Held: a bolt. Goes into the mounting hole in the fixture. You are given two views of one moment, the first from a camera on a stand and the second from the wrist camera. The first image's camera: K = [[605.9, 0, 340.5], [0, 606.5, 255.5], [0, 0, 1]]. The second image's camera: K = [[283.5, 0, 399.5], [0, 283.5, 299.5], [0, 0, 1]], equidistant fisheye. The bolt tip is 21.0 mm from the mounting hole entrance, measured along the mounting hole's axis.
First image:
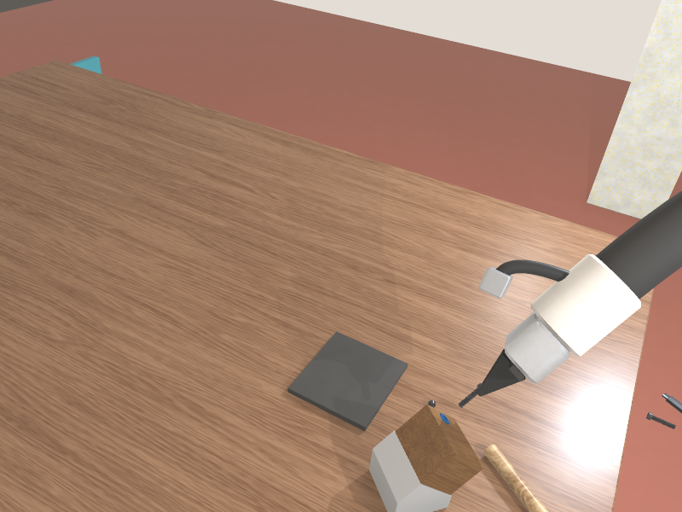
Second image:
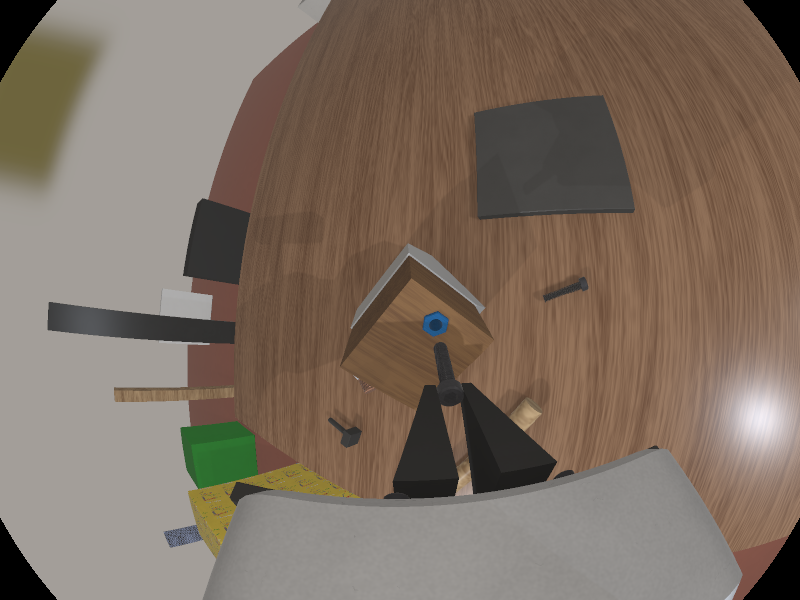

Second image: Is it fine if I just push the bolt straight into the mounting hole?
Yes. It's lined up and straight, so guide it straight in.
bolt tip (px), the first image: (459, 405)
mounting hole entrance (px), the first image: (445, 418)
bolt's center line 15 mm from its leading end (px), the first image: (470, 396)
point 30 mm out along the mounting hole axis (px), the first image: (466, 400)
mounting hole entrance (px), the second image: (435, 325)
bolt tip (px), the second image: (440, 347)
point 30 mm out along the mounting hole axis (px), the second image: (443, 359)
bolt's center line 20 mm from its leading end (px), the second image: (446, 375)
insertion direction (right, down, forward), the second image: [0.01, -0.38, 0.92]
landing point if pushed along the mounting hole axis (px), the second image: (435, 325)
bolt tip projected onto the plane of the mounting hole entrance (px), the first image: (445, 418)
